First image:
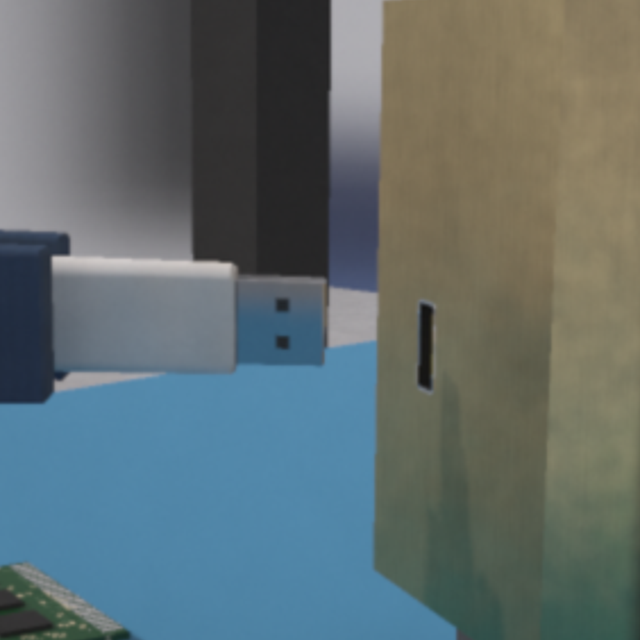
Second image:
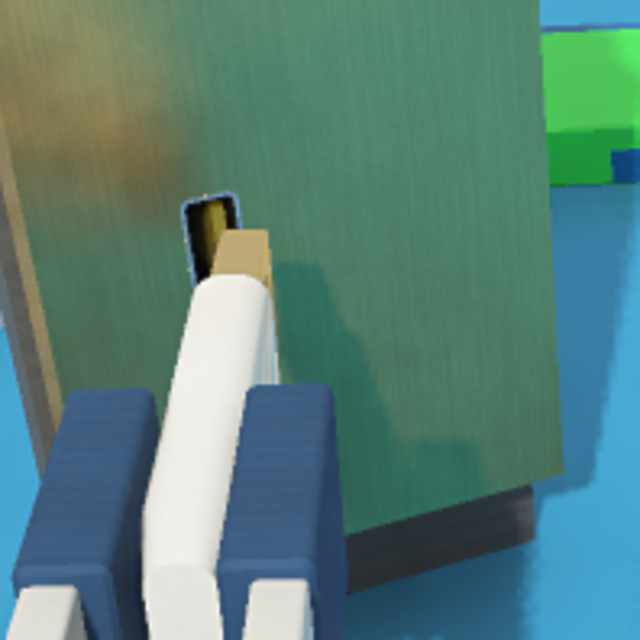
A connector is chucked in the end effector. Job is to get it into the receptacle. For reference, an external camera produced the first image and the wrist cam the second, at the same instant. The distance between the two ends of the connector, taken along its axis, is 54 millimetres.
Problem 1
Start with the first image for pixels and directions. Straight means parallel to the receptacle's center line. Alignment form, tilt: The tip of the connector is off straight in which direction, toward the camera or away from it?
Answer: The tip is off straight by 20° toward the camera.
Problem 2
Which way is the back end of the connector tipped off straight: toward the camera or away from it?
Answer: The back end is tipped away from the camera.
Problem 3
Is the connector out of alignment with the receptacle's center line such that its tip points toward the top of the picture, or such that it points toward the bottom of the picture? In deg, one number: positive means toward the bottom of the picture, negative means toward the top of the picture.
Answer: 4
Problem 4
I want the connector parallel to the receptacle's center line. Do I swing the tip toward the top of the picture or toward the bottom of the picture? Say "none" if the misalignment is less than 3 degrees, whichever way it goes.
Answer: Up
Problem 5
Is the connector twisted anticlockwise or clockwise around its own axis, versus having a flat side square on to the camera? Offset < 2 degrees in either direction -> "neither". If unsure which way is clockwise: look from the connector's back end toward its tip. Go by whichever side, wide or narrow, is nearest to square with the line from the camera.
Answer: Clockwise
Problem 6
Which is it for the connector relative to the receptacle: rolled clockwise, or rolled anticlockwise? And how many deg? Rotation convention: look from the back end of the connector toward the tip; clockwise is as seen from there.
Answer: Clockwise, 2 degrees
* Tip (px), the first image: (325, 321)
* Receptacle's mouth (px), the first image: (426, 346)
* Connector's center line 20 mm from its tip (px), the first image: (175, 317)
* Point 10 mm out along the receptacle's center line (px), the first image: (361, 349)
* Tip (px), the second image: (249, 283)
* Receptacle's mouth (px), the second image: (216, 254)
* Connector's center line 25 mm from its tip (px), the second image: (224, 421)
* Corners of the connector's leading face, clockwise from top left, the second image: (220, 229), (267, 228), (277, 336), (232, 337)
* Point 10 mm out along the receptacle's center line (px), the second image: (242, 295)
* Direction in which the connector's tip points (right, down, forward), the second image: [-0.03, -0.54, 0.84]
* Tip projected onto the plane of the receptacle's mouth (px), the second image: (209, 219)
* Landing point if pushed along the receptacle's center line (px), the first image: (426, 319)
